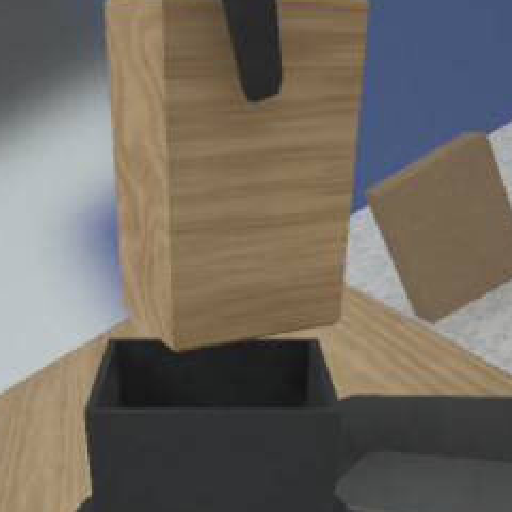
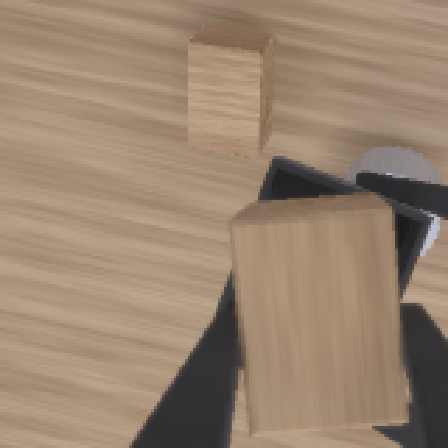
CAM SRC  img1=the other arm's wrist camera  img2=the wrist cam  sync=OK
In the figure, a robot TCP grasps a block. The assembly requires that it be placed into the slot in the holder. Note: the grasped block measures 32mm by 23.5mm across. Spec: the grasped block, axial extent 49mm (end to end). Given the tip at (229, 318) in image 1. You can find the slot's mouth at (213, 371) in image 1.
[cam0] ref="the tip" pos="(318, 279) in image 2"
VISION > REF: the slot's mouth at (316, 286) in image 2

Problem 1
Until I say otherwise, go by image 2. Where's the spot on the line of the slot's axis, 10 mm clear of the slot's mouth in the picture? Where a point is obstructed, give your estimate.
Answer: (316, 294)
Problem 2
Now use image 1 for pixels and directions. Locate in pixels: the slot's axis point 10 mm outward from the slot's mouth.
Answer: (213, 319)
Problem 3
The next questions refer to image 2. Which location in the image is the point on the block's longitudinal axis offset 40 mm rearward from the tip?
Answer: (319, 314)
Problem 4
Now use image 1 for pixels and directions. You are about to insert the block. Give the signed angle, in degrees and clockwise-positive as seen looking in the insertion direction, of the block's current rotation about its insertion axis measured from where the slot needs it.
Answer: -25.5°
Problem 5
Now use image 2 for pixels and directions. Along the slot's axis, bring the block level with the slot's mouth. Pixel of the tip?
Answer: (318, 272)
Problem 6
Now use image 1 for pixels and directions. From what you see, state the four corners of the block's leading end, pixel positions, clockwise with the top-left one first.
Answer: (129, 312), (272, 290), (333, 324), (175, 352)
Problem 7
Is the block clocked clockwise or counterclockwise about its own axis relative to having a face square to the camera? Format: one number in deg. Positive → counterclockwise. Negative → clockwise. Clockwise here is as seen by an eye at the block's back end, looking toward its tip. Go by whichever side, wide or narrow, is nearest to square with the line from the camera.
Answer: 26.8
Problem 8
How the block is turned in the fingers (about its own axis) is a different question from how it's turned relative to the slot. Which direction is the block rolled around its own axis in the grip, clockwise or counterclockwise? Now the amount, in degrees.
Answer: counterclockwise, 3.4°
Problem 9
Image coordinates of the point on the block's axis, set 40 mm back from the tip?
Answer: (231, 68)
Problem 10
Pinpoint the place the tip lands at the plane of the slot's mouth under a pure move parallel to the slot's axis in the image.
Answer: (228, 370)
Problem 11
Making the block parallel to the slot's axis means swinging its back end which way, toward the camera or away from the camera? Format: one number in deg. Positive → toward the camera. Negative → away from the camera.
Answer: 0.0
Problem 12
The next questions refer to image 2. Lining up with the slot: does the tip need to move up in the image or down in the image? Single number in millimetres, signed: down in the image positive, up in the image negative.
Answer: 2.9
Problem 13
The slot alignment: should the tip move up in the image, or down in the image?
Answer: down
